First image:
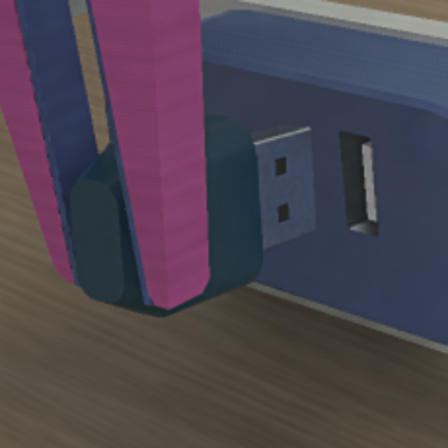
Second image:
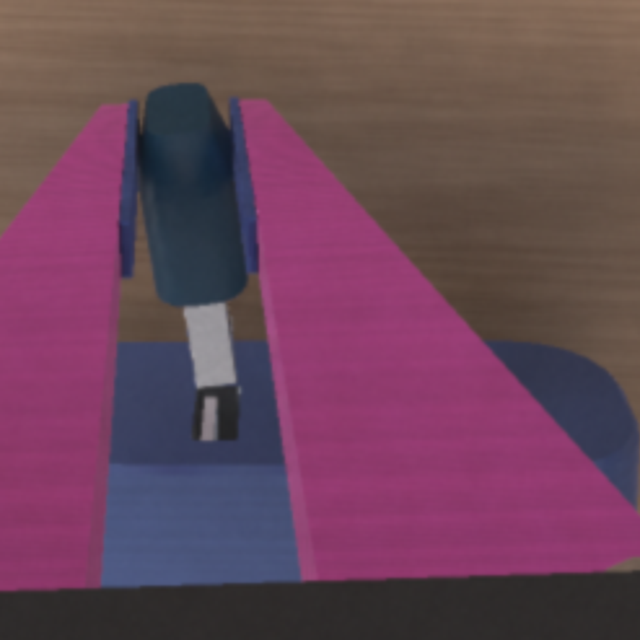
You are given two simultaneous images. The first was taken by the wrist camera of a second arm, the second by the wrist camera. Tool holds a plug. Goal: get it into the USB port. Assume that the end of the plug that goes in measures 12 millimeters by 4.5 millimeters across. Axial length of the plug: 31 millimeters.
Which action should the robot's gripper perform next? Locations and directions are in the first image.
Swing the plug's tail end 4 degrees down in the image and 9 degrees farther from the camera, pivoting on its tip. Roll it 4 degrees clockwise, as seen from its tail end. Shift the plug 3.7 mm down in the image and 1.7 mm farther from the camera. Then push it straight in.
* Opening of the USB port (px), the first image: (359, 184)
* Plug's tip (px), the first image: (299, 177)
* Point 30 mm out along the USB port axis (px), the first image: (165, 276)
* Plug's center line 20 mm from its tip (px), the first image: (175, 216)
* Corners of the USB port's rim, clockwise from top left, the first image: (338, 129), (371, 137), (379, 237), (347, 228)
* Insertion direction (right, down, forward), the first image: [0.60, -0.32, 0.73]
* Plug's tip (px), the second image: (215, 354)
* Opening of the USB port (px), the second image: (216, 412)
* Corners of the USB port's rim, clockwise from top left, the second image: (196, 385), (240, 385), (237, 440), (190, 440)
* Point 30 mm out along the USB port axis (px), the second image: (208, 167)
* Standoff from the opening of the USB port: 9.3 mm
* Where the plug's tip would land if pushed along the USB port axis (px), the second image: (217, 430)
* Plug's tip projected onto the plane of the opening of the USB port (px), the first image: (354, 151)
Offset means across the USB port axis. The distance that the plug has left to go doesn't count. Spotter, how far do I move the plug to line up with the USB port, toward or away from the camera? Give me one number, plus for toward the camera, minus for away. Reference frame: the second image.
-4.1 mm
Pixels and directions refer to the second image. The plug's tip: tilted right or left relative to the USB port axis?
Right
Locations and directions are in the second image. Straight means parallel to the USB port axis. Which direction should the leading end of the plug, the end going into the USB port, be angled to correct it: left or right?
left
